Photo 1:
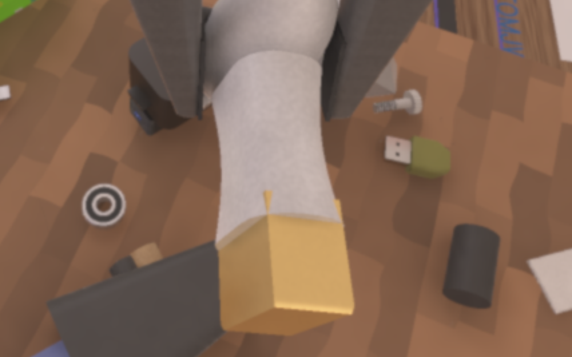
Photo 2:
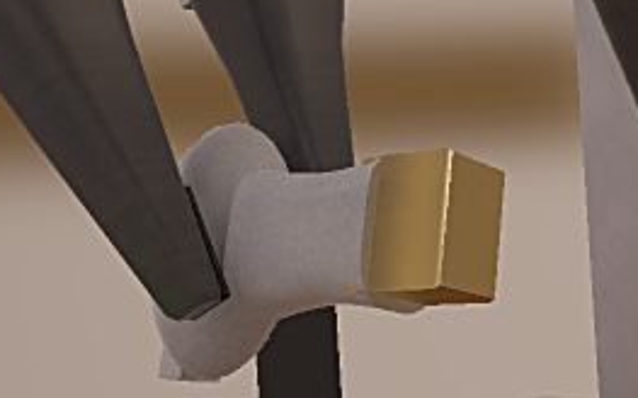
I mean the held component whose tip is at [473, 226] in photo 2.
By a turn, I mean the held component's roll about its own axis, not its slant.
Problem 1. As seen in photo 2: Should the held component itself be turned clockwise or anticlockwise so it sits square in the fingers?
Anticlockwise

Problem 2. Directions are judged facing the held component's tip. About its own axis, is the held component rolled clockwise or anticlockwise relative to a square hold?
Clockwise

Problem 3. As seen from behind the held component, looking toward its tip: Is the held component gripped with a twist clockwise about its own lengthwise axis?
No

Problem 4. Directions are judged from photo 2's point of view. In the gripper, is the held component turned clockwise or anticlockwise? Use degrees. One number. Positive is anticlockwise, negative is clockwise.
-17.4
